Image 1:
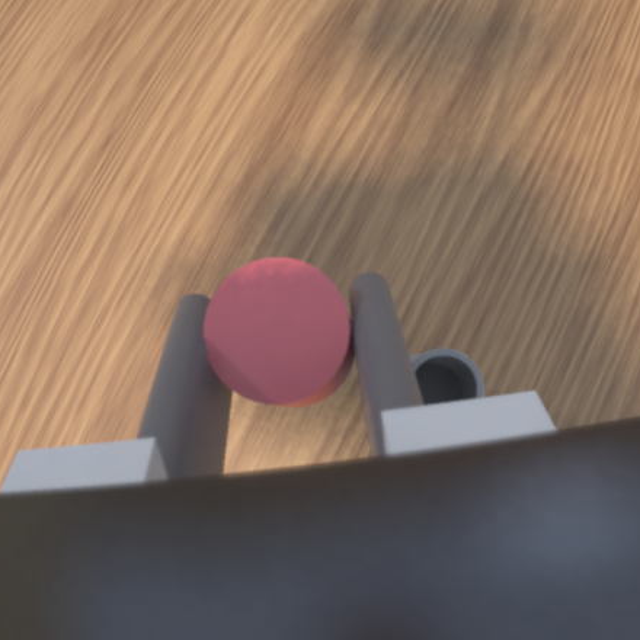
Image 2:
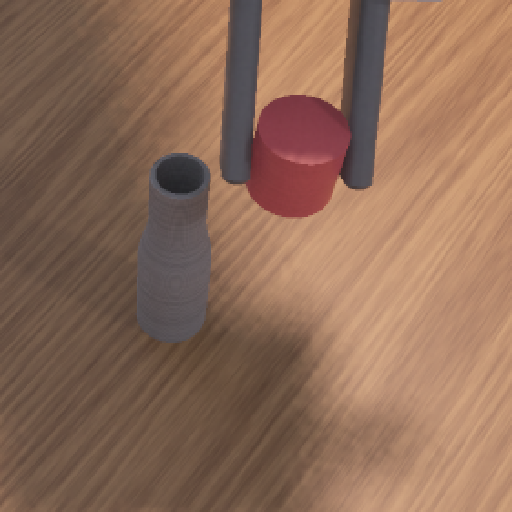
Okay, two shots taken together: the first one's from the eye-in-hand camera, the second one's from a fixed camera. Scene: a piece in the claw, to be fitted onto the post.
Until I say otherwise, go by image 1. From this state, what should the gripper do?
Tilt the piece's tail end 3.2° right, pivoting on its leading end. Shift the piece 29 mm right and 7 mm down in the image. Then slide it straight on.
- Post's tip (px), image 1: (444, 389)
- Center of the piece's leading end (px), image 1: (294, 345)
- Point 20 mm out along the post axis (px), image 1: (459, 382)
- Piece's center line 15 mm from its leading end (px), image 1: (281, 335)
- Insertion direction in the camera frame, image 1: [-0.05, 0.13, 0.99]
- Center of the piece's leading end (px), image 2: (288, 183)
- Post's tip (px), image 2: (180, 174)
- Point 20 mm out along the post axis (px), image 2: (183, 125)
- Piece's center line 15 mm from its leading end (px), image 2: (299, 145)
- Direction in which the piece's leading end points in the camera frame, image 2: [-0.03, 0.60, 0.80]
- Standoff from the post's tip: 12 mm
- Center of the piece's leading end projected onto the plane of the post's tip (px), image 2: (283, 211)
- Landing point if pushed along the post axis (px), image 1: (298, 351)
